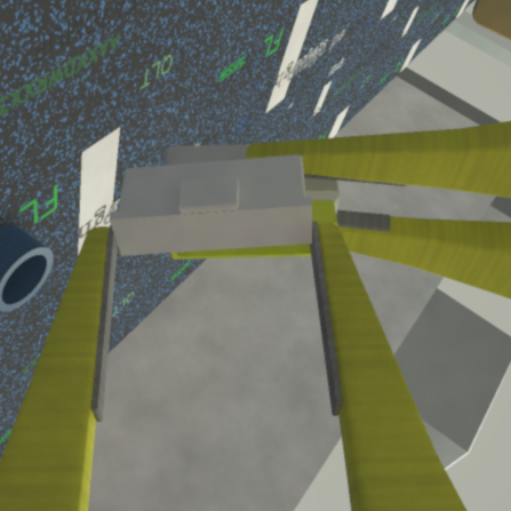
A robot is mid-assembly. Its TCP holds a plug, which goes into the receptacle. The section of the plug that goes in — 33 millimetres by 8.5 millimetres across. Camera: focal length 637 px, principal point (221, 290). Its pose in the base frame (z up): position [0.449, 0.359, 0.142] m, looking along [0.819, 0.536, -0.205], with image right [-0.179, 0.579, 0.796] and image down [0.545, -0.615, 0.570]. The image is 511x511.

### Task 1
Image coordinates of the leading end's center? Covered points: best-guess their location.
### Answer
(214, 178)
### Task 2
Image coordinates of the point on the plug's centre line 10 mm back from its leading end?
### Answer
(212, 214)
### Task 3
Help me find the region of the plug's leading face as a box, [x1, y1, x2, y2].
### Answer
[124, 153, 302, 202]
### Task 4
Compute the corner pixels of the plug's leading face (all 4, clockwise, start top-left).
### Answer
(124, 167), (302, 153), (302, 189), (134, 202)
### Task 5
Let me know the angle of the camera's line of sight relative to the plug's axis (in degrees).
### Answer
39 degrees
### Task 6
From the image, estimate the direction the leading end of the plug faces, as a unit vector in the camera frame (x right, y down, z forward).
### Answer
[0.02, -0.76, 0.65]
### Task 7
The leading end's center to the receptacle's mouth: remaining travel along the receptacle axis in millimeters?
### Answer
1.2 mm
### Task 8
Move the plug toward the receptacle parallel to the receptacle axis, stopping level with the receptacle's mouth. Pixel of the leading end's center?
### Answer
(214, 174)
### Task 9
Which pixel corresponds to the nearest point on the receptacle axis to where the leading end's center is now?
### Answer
(252, 247)
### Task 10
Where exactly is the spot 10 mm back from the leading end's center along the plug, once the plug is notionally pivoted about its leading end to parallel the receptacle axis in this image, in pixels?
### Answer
(215, 219)
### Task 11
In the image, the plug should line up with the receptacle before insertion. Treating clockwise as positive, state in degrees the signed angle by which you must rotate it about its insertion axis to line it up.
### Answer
+6°
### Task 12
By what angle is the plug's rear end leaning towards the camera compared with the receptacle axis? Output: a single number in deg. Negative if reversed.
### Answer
8
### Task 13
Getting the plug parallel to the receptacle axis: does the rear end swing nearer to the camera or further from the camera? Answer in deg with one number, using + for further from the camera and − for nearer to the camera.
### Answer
8
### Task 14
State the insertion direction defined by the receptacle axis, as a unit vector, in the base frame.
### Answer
[0.00, 0.79, -0.61]
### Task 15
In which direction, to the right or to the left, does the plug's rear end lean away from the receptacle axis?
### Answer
Left
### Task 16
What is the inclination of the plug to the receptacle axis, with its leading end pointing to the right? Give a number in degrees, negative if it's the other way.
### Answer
2
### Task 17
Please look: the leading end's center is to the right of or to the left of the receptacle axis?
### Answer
Left
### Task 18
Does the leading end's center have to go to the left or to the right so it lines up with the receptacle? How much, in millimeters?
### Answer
Right, 6.9 mm
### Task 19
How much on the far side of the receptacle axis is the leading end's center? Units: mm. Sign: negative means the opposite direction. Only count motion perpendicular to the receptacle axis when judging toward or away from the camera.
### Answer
-21.9
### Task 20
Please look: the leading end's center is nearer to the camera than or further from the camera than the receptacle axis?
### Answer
Nearer
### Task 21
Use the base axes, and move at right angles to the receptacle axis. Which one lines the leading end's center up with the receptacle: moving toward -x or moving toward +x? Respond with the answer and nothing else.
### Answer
+x
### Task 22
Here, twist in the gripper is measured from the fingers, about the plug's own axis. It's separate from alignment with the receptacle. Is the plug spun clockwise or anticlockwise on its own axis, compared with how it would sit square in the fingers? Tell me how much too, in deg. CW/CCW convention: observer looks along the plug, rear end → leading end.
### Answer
Anticlockwise, 6 degrees
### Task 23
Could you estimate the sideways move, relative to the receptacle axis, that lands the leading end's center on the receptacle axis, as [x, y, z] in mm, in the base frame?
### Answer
[19.8, 7.1, 9.3]
